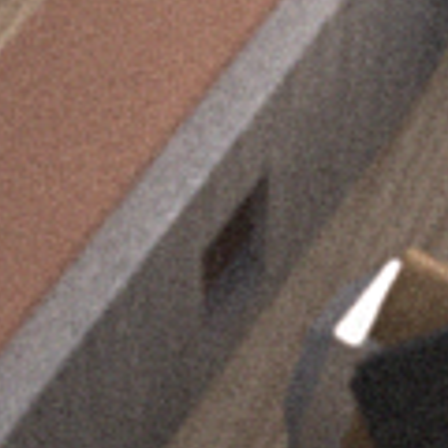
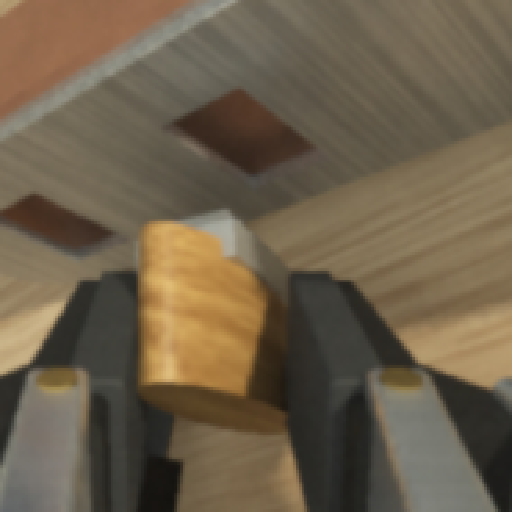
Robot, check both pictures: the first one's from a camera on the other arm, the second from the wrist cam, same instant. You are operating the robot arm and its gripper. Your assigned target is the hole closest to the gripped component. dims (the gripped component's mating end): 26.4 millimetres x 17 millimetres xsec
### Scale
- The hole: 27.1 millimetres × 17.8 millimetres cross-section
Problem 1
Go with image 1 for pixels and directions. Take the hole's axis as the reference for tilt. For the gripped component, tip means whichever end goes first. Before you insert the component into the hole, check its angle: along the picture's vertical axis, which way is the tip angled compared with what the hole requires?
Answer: Up
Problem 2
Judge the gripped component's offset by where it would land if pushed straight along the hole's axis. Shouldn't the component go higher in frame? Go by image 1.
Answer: Yes
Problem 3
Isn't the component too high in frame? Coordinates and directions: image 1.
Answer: No
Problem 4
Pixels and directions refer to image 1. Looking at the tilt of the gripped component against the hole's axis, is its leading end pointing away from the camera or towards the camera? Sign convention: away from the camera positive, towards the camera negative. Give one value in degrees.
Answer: -3
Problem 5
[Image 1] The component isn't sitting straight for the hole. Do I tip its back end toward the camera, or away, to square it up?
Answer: Toward
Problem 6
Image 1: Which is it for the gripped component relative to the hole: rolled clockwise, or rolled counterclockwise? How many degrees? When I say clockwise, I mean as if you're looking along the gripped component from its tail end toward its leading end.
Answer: 14° clockwise
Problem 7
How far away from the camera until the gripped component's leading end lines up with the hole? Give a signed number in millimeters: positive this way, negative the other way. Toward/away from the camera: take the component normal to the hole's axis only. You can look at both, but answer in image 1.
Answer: 3.6
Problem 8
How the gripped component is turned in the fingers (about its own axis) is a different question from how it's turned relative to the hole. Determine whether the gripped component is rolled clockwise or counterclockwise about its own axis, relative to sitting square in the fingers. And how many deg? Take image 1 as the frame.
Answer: 27° counterclockwise
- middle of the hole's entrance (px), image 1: (235, 265)
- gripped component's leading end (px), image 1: (312, 345)
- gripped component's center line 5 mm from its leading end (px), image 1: (343, 363)
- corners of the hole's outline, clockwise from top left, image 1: (270, 163), (264, 276), (202, 361), (202, 253)
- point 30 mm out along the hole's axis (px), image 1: (423, 358)
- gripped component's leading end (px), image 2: (218, 232)
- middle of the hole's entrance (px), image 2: (247, 143)
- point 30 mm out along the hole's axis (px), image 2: (251, 299)
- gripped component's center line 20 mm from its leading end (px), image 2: (223, 346)
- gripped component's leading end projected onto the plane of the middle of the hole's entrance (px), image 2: (218, 155)
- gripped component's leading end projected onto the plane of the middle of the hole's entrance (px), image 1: (212, 295)
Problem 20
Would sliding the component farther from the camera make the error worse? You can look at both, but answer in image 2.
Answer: Yes
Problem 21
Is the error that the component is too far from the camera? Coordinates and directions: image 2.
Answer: Yes
